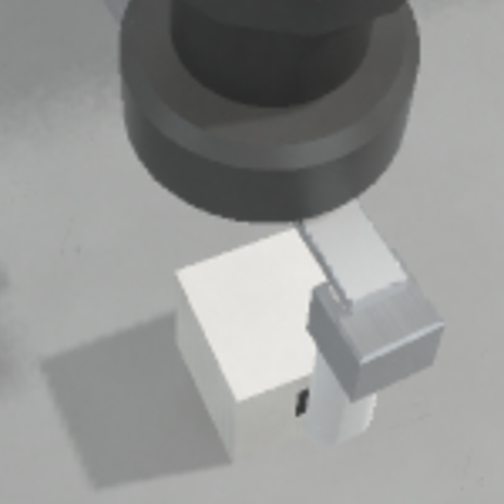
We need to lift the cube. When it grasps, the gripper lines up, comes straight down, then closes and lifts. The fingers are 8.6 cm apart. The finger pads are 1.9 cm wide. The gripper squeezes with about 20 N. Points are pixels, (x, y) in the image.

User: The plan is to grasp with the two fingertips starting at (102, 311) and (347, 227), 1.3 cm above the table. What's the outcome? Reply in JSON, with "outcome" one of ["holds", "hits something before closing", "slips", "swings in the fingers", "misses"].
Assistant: {"outcome": "misses"}
